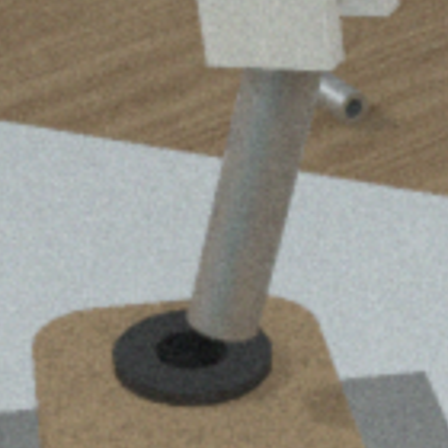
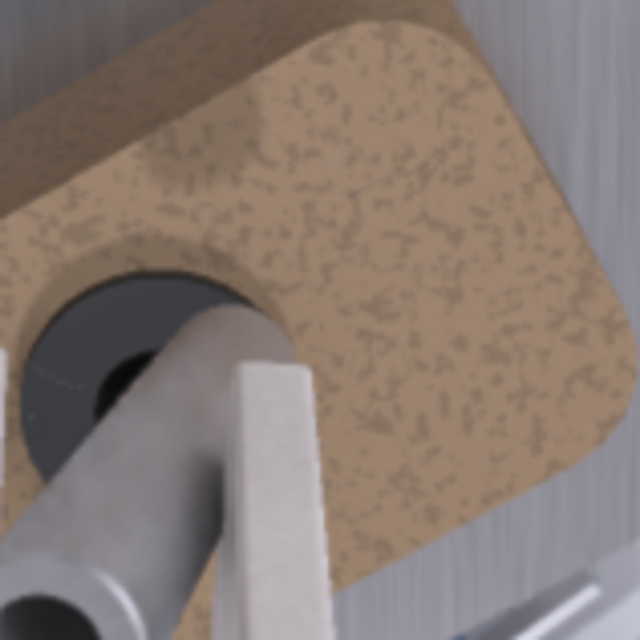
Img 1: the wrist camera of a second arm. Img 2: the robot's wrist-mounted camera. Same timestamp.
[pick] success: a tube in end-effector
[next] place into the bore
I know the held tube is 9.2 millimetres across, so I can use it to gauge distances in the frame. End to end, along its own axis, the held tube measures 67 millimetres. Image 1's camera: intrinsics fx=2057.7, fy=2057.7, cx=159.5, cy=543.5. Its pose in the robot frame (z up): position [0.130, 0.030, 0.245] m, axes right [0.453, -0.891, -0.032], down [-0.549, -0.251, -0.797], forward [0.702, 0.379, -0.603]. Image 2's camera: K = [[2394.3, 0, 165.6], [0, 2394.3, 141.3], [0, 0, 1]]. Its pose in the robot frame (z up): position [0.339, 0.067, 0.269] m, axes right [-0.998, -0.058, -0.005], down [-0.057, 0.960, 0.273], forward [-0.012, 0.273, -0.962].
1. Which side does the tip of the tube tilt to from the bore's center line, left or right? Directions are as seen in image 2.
right

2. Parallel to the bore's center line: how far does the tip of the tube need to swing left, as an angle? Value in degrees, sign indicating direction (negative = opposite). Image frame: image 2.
8

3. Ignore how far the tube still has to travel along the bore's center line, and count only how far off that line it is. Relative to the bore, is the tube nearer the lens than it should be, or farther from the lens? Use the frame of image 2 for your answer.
Nearer

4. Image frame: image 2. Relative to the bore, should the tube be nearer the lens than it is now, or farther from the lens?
Farther

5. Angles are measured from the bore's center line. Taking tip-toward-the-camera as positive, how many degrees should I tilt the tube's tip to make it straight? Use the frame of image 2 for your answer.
11 degrees

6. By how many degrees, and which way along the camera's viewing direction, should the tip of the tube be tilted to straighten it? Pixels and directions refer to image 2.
11° toward the camera

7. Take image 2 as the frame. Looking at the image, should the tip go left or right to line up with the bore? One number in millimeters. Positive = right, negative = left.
-5.3
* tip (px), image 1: (222, 322)
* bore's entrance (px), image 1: (192, 349)
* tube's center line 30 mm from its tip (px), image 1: (276, 100)
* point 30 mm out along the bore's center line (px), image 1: (186, 140)
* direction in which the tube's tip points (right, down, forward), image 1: [-0.19, 0.82, 0.54]
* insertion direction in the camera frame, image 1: [0.03, 0.80, 0.60]
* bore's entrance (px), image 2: (159, 411)
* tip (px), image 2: (231, 370)
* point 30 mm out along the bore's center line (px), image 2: (156, 594)
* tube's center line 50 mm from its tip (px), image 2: (109, 554)
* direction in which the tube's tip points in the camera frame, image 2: [0.15, -0.09, 0.98]
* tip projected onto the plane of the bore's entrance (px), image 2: (229, 328)
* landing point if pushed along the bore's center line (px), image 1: (223, 379)

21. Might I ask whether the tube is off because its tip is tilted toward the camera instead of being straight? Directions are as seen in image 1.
Yes

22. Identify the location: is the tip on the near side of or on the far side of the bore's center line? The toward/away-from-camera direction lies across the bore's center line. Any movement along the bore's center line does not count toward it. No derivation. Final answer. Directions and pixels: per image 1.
near side

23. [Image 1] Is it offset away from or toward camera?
Toward
